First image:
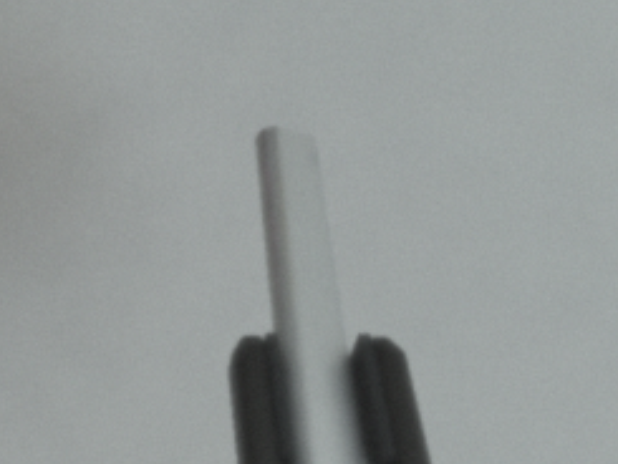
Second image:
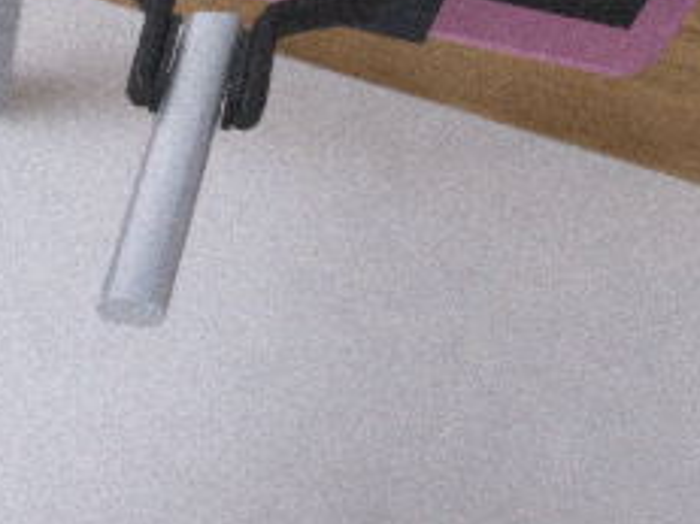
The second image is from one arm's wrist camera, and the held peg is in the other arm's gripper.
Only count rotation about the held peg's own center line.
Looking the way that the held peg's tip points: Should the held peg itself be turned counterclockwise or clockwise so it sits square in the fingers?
Counterclockwise
